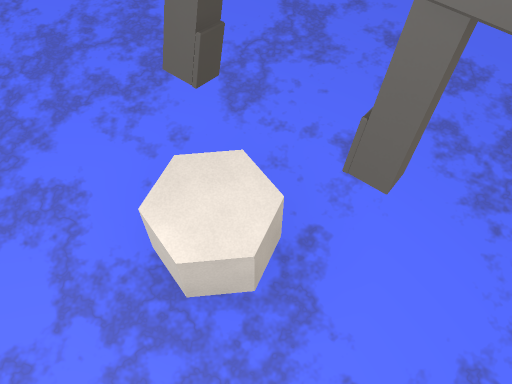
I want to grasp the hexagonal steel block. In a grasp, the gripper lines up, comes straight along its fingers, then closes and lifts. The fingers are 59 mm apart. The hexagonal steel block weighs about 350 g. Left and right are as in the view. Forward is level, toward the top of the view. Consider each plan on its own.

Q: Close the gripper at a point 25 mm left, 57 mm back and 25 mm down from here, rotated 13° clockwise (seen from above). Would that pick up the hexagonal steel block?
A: No

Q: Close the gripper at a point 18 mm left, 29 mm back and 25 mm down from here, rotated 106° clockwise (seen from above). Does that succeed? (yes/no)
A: yes

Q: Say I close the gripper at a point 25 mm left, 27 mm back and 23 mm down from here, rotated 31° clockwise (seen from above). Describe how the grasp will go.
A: It's held firmly, and lifts cleanly.

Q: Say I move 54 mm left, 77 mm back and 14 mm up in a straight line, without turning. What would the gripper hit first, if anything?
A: Nothing

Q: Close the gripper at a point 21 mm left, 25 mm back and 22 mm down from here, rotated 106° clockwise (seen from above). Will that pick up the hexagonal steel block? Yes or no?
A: Yes

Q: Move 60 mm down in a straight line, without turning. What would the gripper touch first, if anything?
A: The table

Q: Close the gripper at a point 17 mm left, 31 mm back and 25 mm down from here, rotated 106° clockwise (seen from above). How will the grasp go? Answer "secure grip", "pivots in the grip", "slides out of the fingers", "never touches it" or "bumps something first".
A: secure grip

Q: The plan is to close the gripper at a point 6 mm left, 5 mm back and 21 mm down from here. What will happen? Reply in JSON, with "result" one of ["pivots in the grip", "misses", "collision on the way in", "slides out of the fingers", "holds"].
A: {"result": "slides out of the fingers"}

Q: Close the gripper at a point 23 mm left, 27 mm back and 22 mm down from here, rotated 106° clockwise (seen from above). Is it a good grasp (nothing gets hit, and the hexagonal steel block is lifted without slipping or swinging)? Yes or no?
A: Yes
